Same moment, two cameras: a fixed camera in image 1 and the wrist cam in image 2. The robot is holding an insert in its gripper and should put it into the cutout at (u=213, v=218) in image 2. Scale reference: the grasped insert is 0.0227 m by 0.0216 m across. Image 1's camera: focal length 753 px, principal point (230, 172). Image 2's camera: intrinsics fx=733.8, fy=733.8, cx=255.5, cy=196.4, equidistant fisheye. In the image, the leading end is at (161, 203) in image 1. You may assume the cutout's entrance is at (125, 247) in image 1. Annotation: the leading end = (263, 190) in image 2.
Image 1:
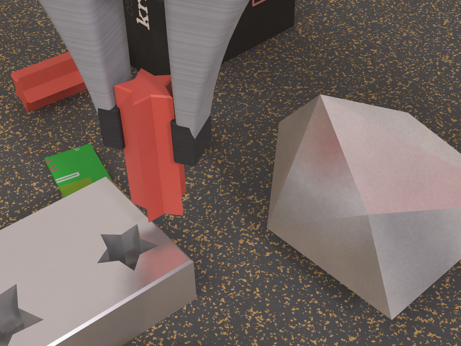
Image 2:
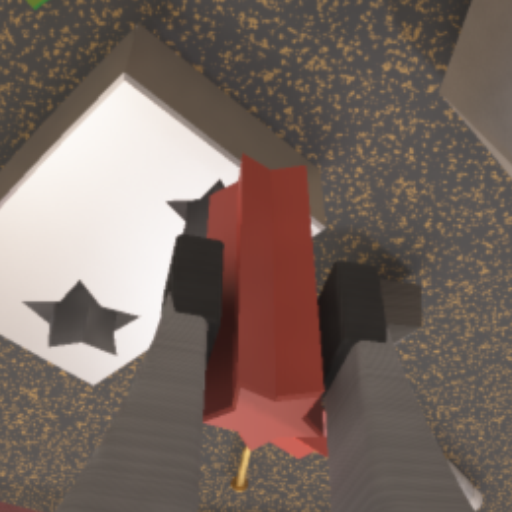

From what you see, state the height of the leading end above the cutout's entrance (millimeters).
9.0

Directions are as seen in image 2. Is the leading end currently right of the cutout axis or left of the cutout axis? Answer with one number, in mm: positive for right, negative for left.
11.4

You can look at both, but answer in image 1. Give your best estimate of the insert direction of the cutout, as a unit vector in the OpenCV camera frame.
[0.02, 0.74, 0.67]

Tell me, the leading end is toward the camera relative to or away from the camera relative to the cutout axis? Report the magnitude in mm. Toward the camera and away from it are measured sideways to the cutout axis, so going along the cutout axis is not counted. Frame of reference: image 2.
17.2 mm toward

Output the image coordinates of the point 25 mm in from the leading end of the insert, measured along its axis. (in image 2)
(264, 272)

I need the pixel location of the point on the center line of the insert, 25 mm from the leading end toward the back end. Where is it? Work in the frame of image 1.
(155, 157)

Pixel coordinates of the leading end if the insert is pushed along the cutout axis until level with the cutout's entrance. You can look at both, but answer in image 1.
(162, 219)

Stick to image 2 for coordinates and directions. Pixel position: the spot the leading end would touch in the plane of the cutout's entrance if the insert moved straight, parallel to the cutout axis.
(263, 165)

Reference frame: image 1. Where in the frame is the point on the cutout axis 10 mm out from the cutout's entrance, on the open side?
(122, 229)
